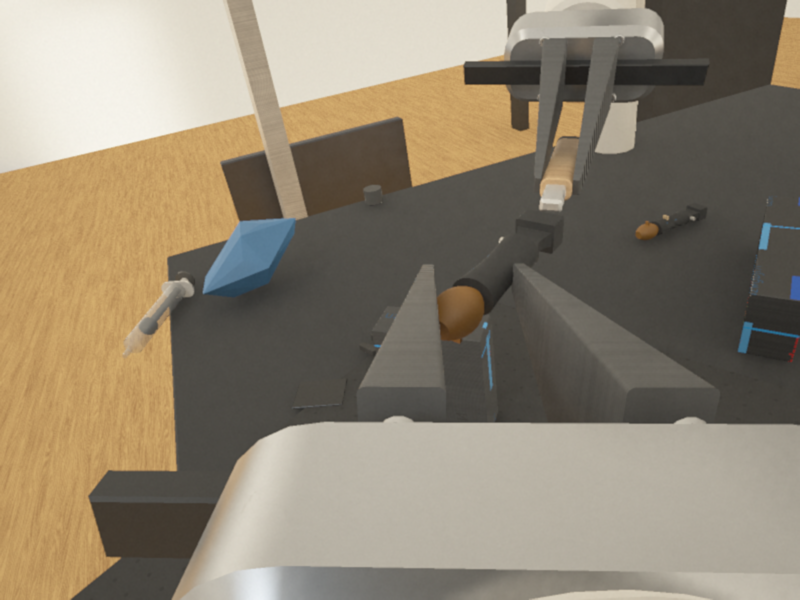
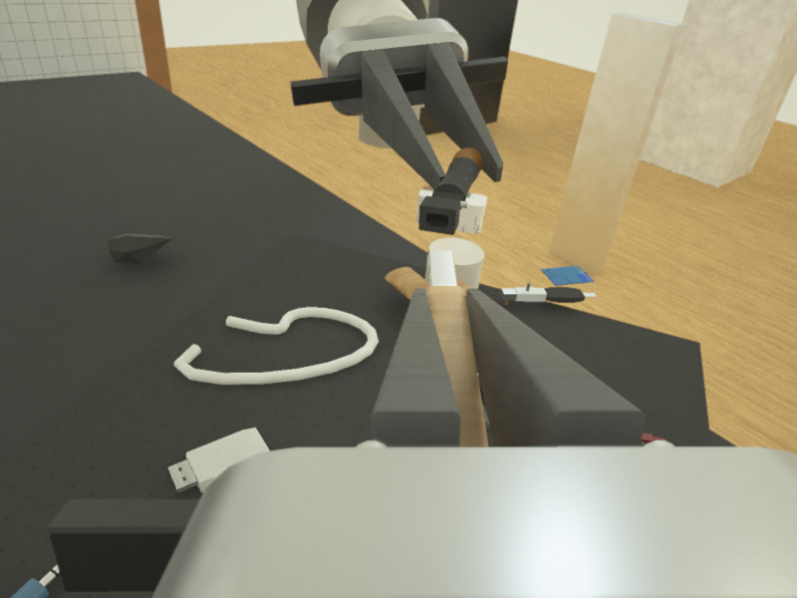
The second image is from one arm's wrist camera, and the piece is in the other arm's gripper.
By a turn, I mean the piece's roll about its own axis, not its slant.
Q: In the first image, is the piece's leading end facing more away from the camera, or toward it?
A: away
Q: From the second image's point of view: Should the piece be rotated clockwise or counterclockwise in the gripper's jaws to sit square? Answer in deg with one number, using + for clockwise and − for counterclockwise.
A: -4
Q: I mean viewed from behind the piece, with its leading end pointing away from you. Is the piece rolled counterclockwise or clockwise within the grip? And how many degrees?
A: 4° counterclockwise
